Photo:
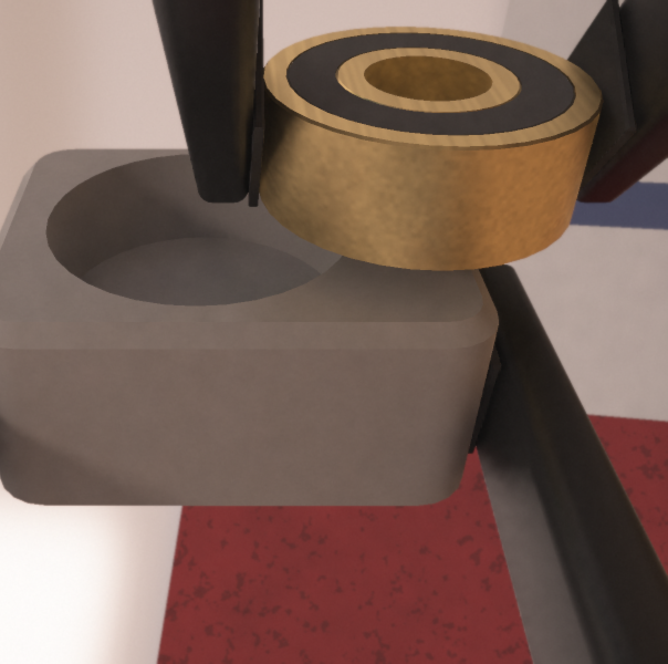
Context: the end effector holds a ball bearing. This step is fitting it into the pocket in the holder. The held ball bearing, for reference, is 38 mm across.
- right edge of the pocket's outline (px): x=352, y=226
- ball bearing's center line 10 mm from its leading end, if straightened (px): x=422, y=110
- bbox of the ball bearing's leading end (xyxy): [259, 126, 571, 269]
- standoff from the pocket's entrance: 5 mm
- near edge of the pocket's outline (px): x=177, y=305
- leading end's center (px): x=411, y=187

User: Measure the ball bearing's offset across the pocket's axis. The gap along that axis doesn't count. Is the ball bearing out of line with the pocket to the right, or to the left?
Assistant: right

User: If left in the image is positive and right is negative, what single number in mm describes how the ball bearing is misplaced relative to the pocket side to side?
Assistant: -26 mm
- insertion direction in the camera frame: [0.00, 0.80, 0.60]
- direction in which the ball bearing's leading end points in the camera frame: [0.00, 0.80, 0.60]
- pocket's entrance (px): x=199, y=219
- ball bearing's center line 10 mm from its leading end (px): x=422, y=110
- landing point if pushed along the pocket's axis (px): x=406, y=220
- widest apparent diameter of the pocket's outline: 306 px
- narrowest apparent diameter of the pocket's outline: 151 px
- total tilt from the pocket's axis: 0°
